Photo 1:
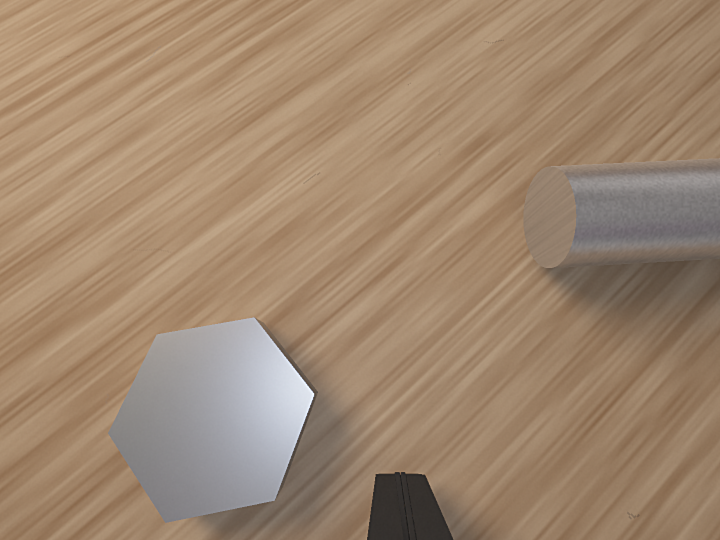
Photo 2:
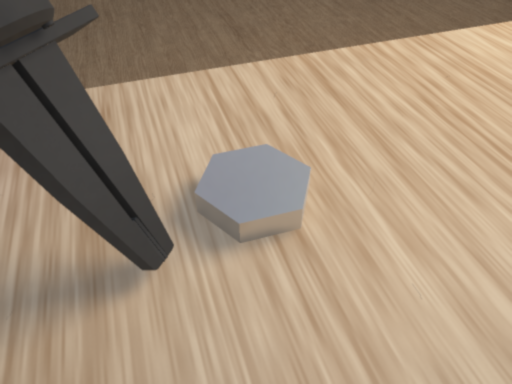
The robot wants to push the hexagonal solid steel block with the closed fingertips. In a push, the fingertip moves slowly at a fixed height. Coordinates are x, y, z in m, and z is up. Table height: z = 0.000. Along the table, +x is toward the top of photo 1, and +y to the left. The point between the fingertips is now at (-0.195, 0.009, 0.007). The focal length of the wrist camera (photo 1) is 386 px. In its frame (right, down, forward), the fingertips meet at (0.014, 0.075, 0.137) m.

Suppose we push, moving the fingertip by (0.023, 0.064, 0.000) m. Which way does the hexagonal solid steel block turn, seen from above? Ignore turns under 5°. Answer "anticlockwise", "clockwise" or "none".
none

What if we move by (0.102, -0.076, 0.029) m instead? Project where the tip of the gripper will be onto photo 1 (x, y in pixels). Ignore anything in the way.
(616, 185)
